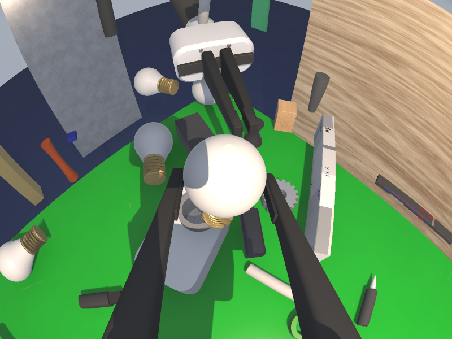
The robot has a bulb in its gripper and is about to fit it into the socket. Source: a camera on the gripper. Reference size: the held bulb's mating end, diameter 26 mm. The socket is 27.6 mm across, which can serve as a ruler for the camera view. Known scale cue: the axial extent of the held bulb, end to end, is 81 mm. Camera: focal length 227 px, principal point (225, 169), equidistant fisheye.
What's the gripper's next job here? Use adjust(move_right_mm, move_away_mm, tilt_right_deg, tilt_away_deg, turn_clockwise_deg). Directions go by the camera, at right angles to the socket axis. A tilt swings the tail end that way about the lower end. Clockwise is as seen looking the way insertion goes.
adjust(-15.5, 11.0, -6, 1, 0)

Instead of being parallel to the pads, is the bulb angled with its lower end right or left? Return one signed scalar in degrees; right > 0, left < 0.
0.0
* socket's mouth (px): (197, 209)
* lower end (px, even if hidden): (217, 214)
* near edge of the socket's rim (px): (200, 223)
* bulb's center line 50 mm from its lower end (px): (223, 181)
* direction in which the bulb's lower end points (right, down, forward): [-0.11, 0.58, 0.81]
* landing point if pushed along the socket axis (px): (217, 217)
